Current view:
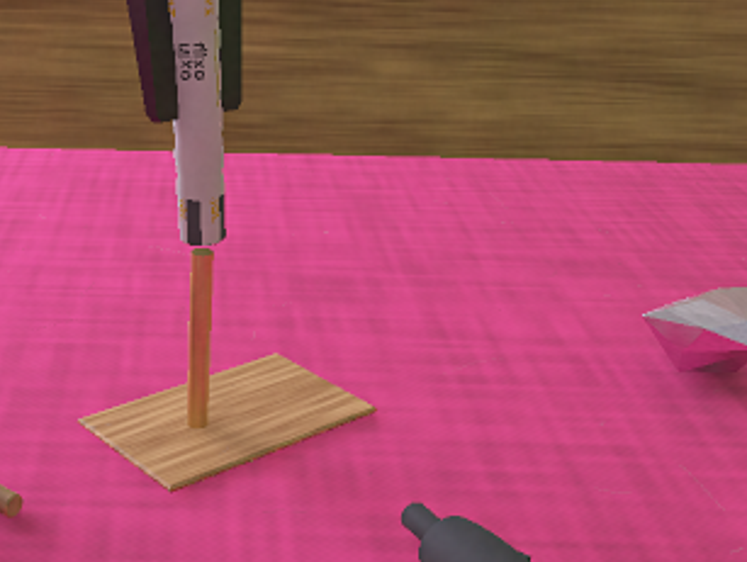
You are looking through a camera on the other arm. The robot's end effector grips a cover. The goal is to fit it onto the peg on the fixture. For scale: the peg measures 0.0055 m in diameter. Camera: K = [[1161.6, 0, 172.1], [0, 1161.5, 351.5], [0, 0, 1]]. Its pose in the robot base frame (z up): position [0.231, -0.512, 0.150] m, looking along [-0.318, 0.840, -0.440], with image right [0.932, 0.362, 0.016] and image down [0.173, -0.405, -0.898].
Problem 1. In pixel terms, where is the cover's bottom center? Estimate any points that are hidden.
(202, 237)
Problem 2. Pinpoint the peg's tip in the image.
(202, 251)
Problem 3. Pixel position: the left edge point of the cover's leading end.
(179, 238)
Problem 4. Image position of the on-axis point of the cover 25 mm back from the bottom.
(198, 137)
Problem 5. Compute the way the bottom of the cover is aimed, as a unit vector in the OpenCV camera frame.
[0.05, 0.88, 0.48]
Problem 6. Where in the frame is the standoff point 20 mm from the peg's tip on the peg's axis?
(204, 171)
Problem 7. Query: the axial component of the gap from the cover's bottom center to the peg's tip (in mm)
2.3
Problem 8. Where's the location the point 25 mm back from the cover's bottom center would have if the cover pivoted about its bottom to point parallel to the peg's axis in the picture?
(205, 136)
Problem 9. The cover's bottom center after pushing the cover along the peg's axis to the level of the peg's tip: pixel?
(202, 246)
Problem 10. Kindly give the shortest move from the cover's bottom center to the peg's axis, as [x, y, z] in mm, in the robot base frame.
[1.2, -3.6, 0.0]
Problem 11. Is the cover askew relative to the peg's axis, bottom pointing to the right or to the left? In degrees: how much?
4° right
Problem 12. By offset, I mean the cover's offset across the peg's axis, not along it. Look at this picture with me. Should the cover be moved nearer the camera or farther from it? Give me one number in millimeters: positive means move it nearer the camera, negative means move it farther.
+3.8 mm
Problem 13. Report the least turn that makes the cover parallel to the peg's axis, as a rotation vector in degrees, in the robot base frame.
[-4, 3, 0]
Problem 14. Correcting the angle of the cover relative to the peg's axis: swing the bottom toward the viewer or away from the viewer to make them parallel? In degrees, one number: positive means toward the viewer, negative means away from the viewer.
3
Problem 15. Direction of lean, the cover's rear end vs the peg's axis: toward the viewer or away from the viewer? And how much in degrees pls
3° toward
